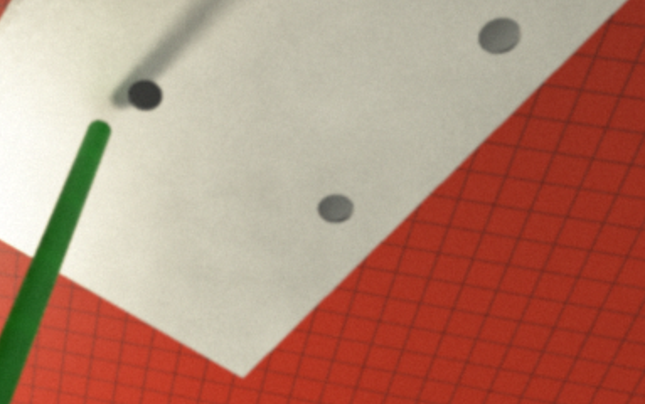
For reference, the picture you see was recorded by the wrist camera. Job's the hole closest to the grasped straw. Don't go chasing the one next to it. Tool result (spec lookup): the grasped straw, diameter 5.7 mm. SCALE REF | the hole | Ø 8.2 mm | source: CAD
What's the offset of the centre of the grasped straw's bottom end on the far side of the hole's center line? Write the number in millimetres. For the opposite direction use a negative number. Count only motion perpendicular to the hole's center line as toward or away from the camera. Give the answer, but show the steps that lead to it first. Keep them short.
Tip at (99, 130), hole at (145, 95)
Gap along the axis ≈ 5.8 mm
Pushed straight in, it lands at (102, 118)
Its miss has a component of 32.3 px away from the camera
Scale that way ≈ 3.77 px/mm
Offset = 32.3 / 3.77 = 8.6 mm
=> 8.6
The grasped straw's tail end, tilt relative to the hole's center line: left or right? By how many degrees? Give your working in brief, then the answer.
Tip at (99, 130)
50 mm back along its center line: (49, 257)
If it were straight, that would be at (64, 259)
The difference has a component of 15.5 px left
At about 5.39 px/mm, that's 15.5 / 5.39 = 2.9 mm
Its tail end leans asin(2.9 / 50) = 3° that way, so its tip points right
=> left, 3 degrees
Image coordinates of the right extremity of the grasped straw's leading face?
(111, 133)
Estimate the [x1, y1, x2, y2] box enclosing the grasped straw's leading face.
[87, 119, 111, 141]
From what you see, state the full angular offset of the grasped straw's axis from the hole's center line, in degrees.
3 degrees
